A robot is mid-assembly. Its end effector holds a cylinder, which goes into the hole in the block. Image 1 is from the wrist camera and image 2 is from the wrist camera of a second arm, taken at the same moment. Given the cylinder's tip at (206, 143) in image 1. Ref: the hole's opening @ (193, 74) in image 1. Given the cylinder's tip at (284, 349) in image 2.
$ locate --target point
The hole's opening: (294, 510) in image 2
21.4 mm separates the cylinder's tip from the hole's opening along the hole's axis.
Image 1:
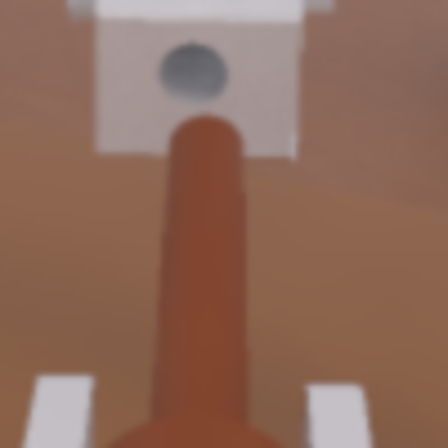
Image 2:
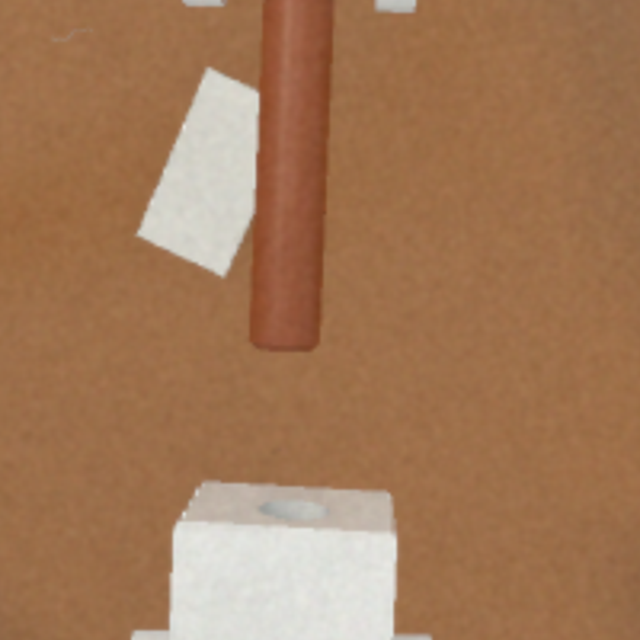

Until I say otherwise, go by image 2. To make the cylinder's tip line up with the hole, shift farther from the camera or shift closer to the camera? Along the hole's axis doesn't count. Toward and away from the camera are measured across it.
Farther
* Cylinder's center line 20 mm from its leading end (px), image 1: (203, 244)
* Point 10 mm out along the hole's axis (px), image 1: (191, 113)
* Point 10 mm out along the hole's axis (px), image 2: (297, 434)
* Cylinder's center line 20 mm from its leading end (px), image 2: (290, 194)
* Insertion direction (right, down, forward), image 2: [-0.04, 1.00, 0.01]
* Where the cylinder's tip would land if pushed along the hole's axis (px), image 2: (277, 514)
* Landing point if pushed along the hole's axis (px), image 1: (208, 56)

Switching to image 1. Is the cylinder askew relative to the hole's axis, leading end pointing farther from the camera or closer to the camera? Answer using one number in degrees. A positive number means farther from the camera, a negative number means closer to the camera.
-1
